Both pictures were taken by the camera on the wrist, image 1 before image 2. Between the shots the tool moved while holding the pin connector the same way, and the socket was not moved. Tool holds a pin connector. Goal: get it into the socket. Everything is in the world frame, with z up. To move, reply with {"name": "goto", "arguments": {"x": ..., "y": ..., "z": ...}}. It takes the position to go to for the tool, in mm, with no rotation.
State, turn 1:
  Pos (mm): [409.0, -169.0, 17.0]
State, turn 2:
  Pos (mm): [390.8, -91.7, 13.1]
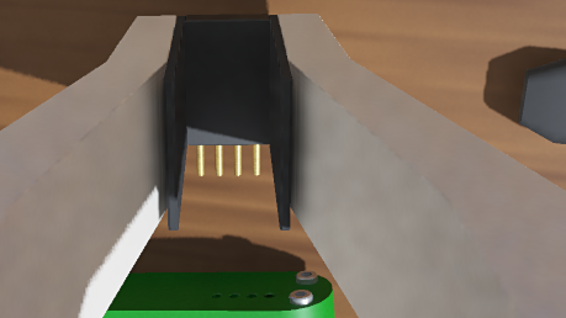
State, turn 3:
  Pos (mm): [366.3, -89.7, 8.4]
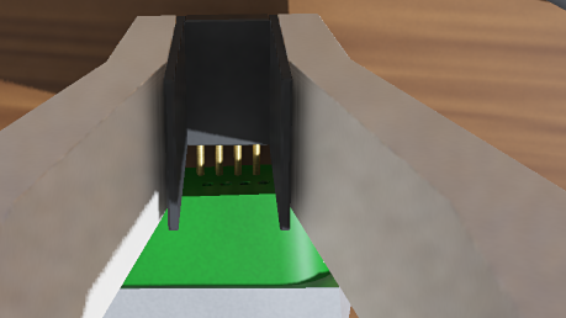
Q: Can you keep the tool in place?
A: {"name": "goto", "arguments": {"x": 366.3, "y": -89.7, "z": 8.4}}
